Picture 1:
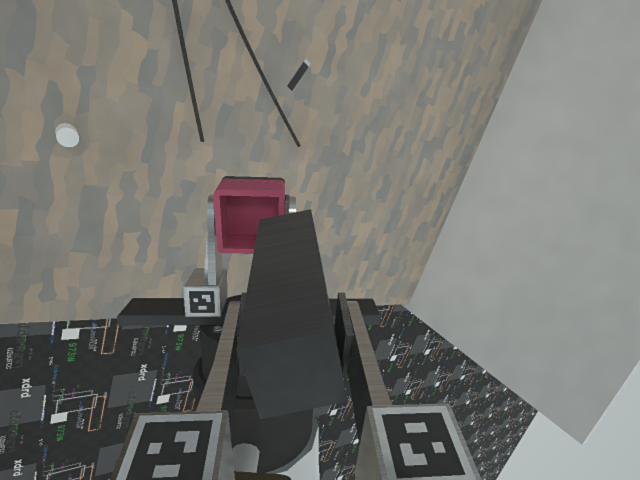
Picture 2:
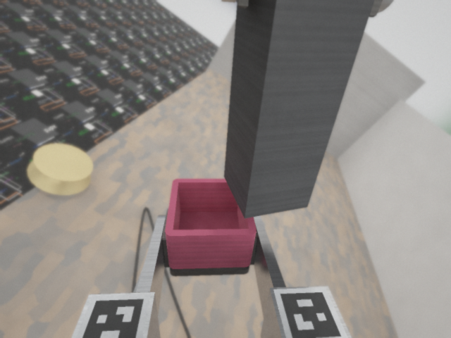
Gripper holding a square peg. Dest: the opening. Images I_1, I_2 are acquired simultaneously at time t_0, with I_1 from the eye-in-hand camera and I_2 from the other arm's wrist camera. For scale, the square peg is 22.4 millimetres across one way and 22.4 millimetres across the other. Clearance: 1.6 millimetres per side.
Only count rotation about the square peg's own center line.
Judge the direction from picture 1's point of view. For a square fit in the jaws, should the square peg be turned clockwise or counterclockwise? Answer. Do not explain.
clockwise
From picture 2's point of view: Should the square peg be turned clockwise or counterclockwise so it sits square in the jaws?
clockwise
